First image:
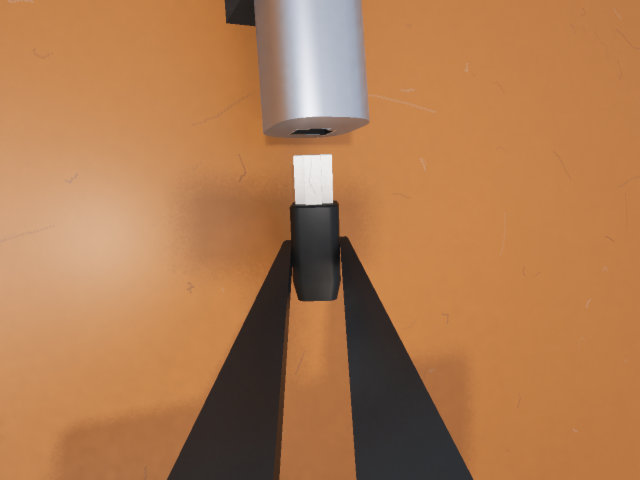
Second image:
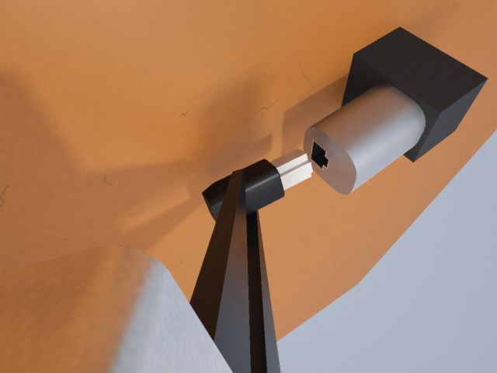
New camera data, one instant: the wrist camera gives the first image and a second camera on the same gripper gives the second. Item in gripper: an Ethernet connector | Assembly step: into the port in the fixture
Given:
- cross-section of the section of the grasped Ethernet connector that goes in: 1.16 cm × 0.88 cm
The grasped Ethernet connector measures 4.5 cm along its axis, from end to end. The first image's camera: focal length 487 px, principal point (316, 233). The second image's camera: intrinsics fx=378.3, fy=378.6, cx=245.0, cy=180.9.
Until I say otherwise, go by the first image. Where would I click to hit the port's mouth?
(312, 132)
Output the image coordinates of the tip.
(312, 154)
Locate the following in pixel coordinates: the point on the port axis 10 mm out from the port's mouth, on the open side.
(314, 164)
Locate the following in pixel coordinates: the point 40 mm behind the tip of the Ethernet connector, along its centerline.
(317, 280)
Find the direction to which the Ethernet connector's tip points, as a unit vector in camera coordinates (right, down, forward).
[-0.03, -0.98, -0.18]
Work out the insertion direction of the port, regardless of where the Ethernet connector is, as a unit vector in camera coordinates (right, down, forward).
[-0.07, -1.00, -0.02]
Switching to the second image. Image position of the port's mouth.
(318, 155)
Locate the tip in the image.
(305, 162)
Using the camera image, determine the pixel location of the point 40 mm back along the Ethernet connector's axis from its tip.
(221, 203)
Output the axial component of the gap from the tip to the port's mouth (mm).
7 mm
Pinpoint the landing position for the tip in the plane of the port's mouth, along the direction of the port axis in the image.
(316, 154)
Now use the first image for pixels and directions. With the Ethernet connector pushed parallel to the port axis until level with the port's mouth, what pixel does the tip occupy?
(311, 132)
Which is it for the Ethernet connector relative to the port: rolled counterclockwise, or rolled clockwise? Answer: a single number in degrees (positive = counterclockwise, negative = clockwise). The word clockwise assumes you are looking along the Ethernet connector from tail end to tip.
+26
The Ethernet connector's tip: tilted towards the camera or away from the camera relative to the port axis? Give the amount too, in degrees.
Towards, 9°
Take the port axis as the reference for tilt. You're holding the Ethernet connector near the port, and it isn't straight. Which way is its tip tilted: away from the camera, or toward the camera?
toward
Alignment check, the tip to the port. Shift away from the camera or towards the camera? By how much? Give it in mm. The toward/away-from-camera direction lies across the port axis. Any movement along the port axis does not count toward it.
Towards, 1 mm
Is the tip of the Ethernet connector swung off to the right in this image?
Yes.
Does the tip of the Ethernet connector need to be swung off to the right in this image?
No.
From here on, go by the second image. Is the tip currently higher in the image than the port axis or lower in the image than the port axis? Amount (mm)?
Higher, 1 mm
